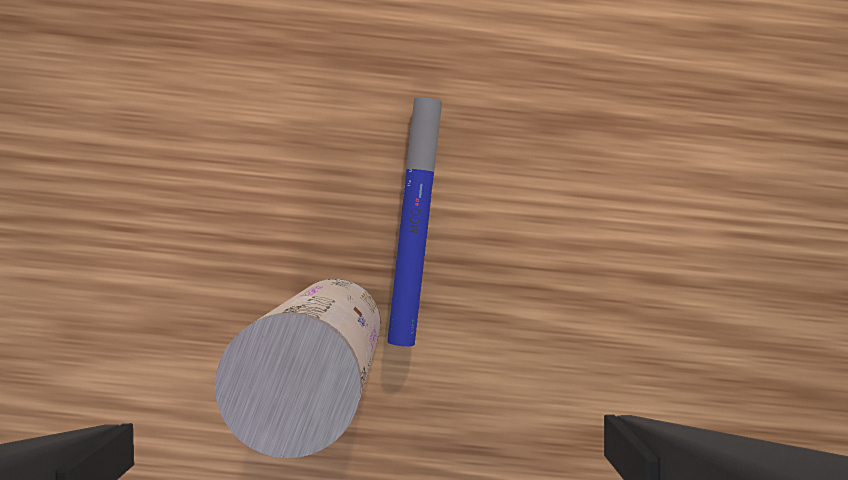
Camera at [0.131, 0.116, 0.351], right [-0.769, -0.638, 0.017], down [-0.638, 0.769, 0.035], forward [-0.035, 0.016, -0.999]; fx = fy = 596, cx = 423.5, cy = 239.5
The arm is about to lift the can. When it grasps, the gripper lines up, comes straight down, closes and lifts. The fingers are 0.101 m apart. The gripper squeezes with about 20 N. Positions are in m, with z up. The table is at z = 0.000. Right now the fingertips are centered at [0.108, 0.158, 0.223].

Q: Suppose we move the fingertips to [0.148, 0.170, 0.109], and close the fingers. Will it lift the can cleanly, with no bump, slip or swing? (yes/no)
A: no

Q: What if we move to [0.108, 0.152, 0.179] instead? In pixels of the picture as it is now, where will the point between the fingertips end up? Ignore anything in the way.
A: [395, 366]

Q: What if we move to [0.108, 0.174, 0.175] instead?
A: [349, 418]
